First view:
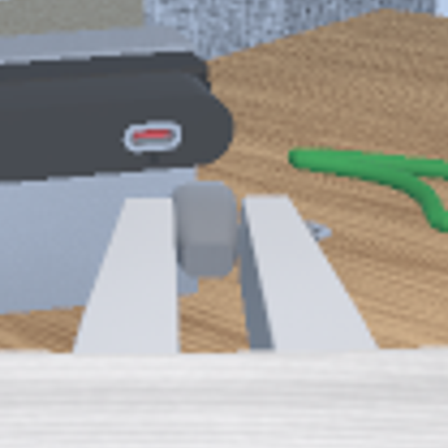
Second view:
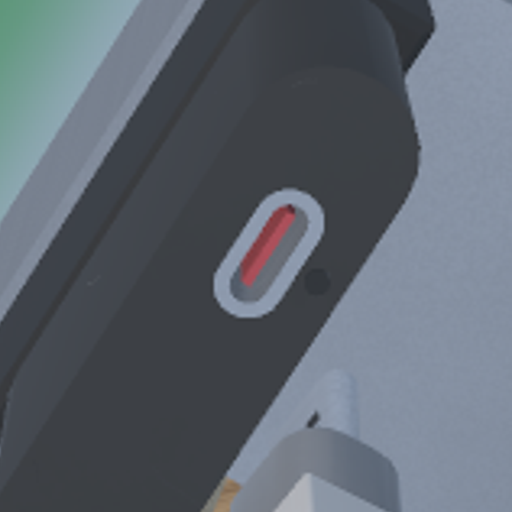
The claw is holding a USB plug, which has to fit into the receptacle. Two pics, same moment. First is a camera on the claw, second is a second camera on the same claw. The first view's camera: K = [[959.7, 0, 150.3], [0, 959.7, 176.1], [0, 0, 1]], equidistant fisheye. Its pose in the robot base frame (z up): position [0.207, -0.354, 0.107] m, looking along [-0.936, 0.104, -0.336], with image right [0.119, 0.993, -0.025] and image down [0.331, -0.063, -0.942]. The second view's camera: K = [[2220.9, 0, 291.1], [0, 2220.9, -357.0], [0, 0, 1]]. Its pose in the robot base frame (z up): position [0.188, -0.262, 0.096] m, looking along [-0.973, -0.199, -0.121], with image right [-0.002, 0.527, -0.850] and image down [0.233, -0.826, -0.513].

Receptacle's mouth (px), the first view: (152, 137)
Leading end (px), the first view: (200, 187)
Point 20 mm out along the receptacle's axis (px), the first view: (175, 170)
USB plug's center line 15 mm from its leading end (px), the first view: (204, 229)
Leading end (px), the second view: (312, 413)
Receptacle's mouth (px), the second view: (268, 253)
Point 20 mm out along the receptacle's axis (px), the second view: (276, 386)
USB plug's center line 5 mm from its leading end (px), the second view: (313, 469)
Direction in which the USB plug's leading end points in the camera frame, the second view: [0.00, -0.37, 0.93]
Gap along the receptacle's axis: 26.8 mm
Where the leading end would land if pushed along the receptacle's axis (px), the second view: (296, 232)
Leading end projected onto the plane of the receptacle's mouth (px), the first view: (166, 140)
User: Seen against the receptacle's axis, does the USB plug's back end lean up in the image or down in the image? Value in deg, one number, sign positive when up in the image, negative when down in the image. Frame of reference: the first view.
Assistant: -5
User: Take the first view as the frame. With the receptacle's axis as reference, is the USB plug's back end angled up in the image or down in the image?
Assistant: Down
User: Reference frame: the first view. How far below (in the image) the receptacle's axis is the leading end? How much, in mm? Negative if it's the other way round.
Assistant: +0.8
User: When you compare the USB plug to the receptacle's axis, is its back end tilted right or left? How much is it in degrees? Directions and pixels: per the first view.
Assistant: Left, 11°
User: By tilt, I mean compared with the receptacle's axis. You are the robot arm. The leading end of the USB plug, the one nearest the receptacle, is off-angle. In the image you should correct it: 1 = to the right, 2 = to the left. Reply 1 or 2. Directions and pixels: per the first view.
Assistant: 2
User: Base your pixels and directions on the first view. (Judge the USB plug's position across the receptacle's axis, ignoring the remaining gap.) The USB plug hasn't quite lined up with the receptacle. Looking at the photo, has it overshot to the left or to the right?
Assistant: It has overshot to the right.
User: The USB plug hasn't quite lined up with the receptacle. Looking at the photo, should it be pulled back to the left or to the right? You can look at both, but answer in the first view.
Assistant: It should be pulled back to the left.
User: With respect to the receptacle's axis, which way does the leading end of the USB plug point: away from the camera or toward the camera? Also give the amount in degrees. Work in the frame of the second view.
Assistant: Toward, 12°
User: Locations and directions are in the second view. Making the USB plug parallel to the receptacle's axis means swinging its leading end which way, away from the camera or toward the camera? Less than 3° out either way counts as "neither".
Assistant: Away
